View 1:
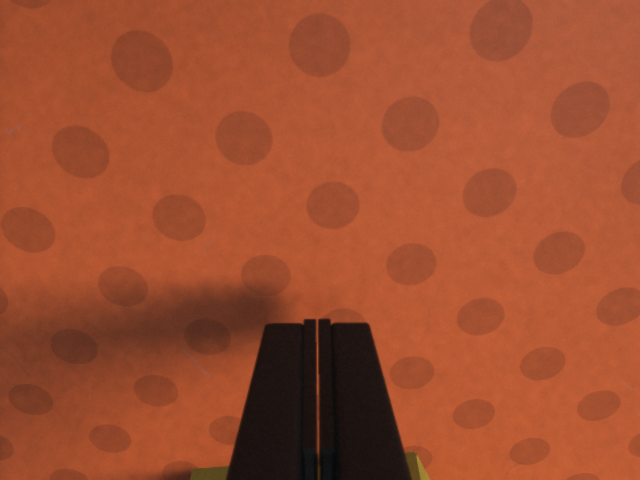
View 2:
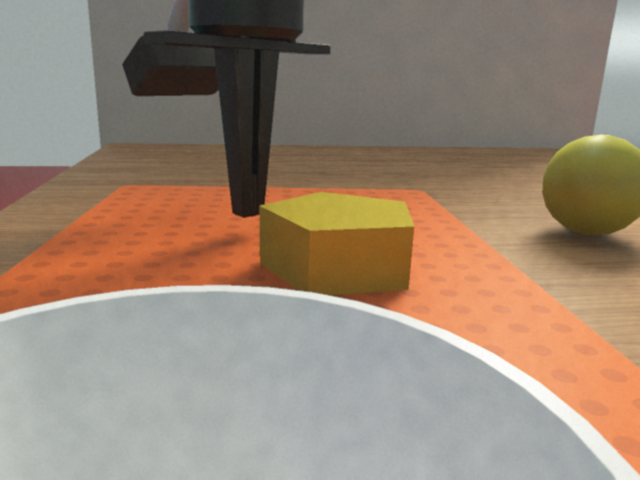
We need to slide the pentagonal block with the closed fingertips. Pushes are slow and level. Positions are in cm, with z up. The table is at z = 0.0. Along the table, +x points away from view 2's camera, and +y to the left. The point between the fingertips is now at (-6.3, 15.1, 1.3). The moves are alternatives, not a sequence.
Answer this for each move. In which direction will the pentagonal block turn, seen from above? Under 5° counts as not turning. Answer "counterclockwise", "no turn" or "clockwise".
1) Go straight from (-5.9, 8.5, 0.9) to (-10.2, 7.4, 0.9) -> clockwise
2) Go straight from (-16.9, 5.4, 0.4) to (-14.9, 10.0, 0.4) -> clockwise
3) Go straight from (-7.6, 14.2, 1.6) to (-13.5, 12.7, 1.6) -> counterclockwise
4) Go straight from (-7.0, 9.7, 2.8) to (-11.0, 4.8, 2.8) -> clockwise
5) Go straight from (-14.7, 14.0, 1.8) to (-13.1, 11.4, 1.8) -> no turn
